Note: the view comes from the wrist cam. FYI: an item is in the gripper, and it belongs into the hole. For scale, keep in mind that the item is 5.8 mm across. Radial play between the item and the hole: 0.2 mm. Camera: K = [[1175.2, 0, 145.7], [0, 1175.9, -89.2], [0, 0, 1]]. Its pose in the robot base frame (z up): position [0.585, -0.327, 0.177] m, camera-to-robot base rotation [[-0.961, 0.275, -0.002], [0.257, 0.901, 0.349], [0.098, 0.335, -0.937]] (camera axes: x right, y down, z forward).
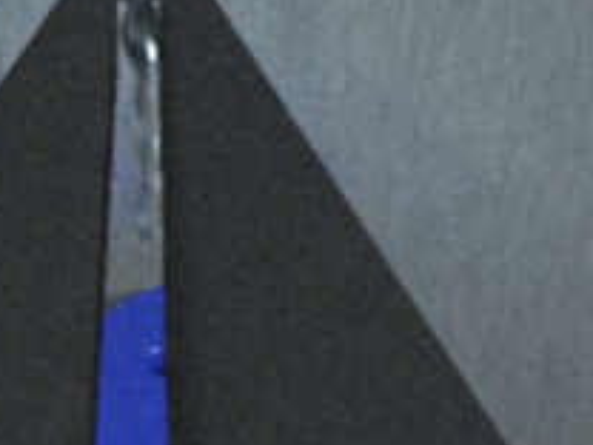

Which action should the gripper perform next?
Swing the item's back end 3 degrees right and 3 degrees towards the camera, pivoting on its leading end. Move the item 3 mm right. Then push it straight in.
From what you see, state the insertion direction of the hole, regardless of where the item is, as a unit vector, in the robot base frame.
[0.27, 0.96, 0.00]
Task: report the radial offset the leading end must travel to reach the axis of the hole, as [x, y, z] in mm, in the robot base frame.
[-2.8, 0.8, 0.0]
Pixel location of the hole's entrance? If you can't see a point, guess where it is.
(165, 361)
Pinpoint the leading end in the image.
(149, 234)
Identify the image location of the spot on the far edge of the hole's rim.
(165, 348)
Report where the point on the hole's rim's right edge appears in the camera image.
(184, 362)
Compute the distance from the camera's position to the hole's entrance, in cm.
19.8 cm
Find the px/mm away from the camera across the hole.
4.4
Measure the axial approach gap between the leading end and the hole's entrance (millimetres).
24
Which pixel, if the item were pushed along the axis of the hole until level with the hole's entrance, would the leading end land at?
(146, 362)
